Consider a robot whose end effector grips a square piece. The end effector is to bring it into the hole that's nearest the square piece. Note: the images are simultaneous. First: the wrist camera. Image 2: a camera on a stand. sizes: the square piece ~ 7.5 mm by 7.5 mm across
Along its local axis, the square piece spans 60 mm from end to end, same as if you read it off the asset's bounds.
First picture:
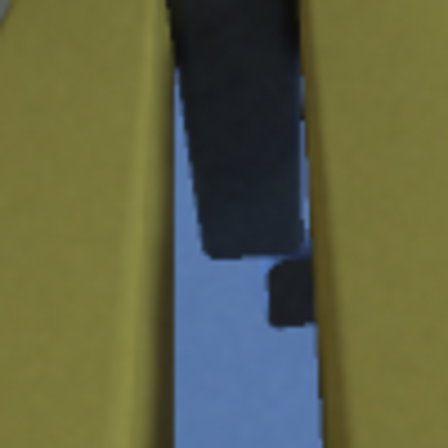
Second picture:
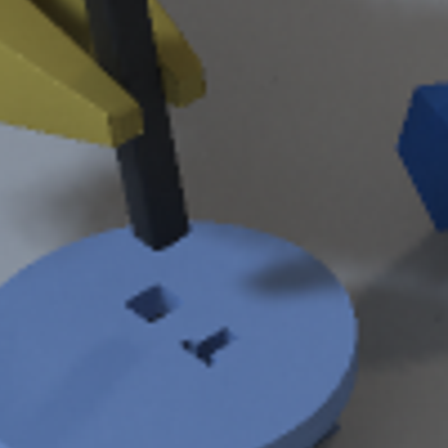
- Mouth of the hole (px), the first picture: (308, 275)
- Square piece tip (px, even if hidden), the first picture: (251, 211)
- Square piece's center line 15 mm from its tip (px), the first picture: (243, 107)
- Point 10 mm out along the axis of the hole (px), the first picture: (298, 226)
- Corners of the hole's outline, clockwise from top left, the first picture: (258, 234), (351, 223), (361, 319), (263, 330)
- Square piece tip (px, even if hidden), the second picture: (162, 234)
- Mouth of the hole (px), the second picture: (154, 303)
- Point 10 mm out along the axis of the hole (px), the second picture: (147, 255)
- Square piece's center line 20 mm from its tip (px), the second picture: (143, 139)
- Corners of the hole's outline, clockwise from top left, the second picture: (122, 303), (158, 282), (187, 302), (150, 324)
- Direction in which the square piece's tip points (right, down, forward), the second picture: [0.06, 0.73, 0.68]
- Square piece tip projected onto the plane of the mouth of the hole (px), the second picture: (171, 295)
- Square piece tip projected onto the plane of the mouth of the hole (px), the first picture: (269, 275)

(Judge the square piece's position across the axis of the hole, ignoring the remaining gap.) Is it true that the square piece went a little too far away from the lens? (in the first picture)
Yes

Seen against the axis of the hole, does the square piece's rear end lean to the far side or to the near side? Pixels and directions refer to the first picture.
Far side

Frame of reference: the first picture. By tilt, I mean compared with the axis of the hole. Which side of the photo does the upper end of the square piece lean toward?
The right.

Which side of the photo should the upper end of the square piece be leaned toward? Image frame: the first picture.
The left.

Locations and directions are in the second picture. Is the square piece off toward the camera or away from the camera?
away from the camera

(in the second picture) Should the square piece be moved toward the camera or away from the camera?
toward the camera
